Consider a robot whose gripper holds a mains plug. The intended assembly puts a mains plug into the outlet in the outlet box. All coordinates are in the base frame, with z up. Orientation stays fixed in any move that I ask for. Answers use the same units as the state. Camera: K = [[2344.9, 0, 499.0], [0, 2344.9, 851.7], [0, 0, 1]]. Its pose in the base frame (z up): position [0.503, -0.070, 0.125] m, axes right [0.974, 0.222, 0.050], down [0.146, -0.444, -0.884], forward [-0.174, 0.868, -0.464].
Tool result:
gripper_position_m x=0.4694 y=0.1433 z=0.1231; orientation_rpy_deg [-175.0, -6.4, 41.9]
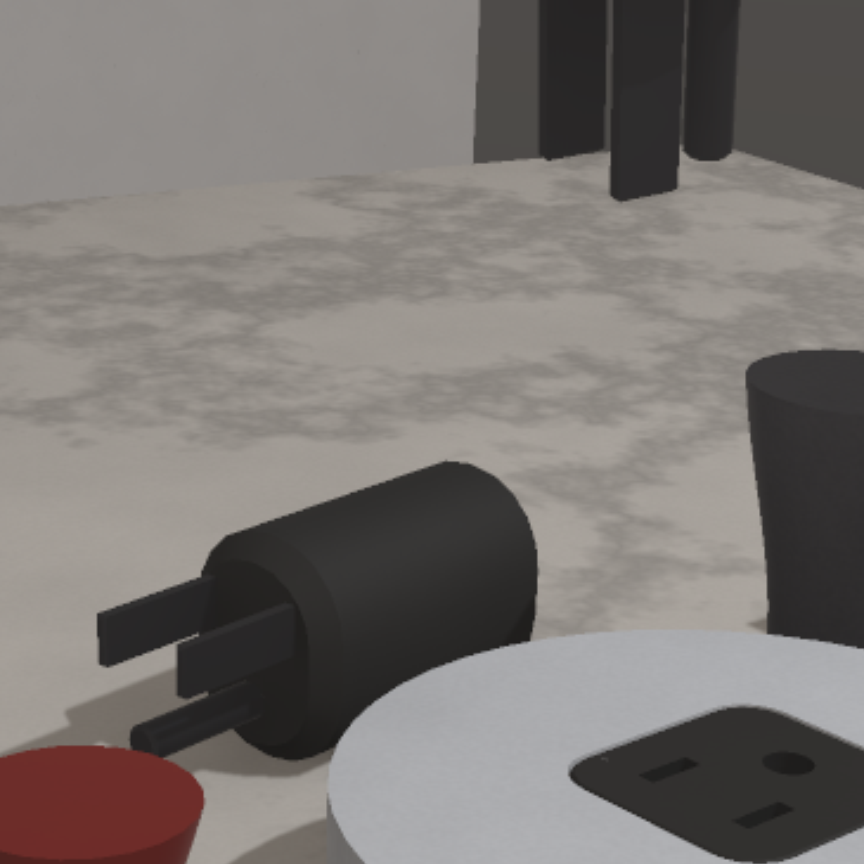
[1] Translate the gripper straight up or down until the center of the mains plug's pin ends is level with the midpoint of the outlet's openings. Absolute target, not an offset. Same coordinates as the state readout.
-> x=0.4694 y=0.1433 z=0.0651

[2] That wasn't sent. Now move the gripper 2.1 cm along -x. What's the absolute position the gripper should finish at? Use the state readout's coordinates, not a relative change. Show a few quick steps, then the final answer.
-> Now at x=0.4694 y=0.1433 z=0.1231
Move by x=-0.0210 y=0.0000 z=0.0000
x: 0.4694 - 0.0210 = 0.4484
y: 0.1433 + 0.0000 = 0.1433
z: 0.1231 + 0.0000 = 0.1231
Final answer: x=0.4484 y=0.1433 z=0.1231
